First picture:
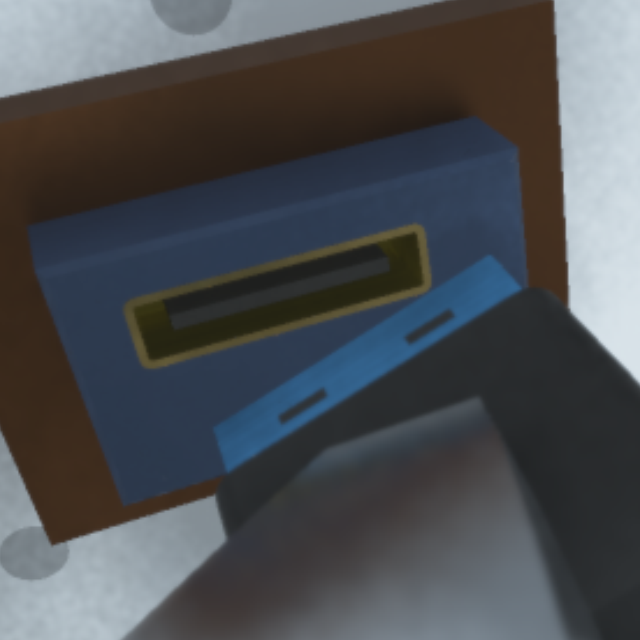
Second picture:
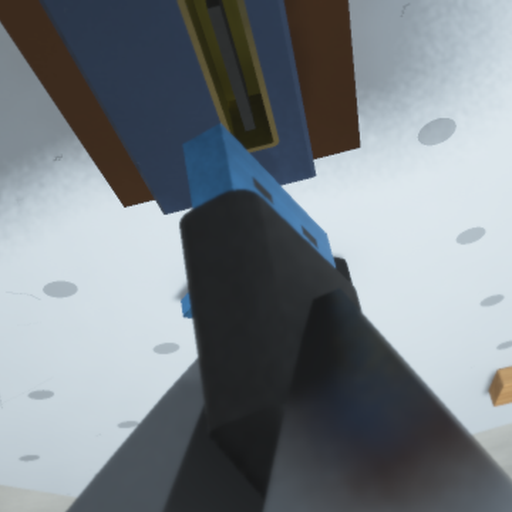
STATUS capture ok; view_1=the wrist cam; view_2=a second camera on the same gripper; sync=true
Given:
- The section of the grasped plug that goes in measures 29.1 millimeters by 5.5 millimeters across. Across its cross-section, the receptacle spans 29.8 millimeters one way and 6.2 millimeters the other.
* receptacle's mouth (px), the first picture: (284, 295)
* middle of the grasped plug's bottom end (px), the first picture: (365, 362)
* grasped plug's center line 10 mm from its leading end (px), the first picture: (396, 416)
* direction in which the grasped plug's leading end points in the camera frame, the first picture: [-0.32, -0.55, 0.77]
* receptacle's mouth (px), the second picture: (234, 79)
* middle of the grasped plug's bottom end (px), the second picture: (263, 193)
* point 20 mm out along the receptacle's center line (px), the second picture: (259, 193)
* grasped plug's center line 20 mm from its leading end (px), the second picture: (291, 321)
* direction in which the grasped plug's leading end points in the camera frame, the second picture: [-0.19, -0.88, 0.44]
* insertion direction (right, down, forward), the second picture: [-0.19, -0.90, 0.40]
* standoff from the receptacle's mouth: 17.9 mm
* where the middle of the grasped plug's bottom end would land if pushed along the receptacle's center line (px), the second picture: (242, 94)
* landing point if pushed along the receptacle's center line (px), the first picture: (313, 284)
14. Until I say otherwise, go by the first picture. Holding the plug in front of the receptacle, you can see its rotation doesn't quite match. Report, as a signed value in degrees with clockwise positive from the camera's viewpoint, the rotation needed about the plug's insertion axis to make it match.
+19 degrees
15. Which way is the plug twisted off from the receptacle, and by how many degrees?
Counterclockwise, 19°
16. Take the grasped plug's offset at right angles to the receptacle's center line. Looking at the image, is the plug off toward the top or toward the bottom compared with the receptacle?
It's off toward the top of the image.
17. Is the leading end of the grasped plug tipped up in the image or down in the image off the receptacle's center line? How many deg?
0 degrees
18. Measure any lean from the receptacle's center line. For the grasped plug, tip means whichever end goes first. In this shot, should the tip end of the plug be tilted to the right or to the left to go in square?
It should be tilted to the left.
